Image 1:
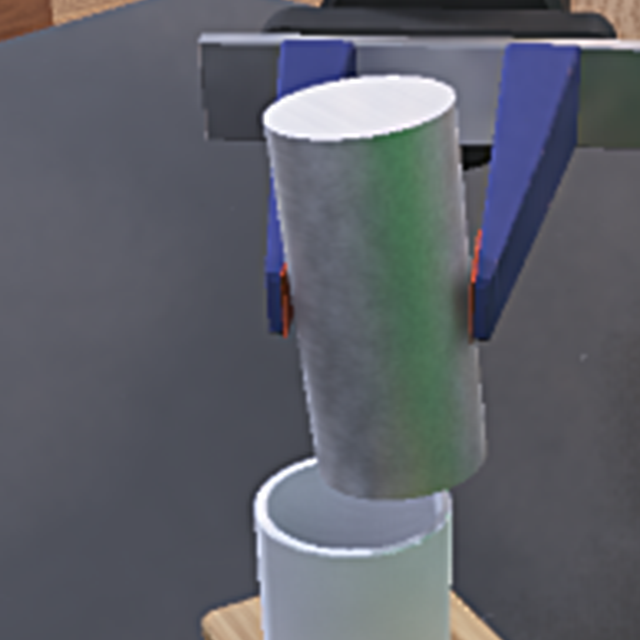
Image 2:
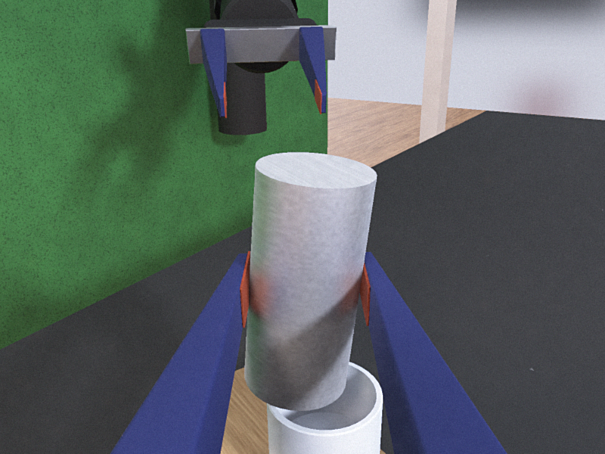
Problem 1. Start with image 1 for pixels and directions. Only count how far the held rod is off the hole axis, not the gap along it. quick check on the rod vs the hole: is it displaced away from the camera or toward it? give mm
away from the camera, 1 mm
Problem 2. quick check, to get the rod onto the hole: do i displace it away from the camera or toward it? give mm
toward the camera, 1 mm
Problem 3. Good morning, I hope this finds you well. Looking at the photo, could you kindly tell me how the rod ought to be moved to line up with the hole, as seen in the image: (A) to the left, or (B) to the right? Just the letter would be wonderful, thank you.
A
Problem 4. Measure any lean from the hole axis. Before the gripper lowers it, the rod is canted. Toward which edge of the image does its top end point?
Left
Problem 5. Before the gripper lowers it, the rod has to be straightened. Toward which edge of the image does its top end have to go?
Right
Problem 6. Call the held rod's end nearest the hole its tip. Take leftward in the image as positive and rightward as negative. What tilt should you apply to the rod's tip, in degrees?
6°
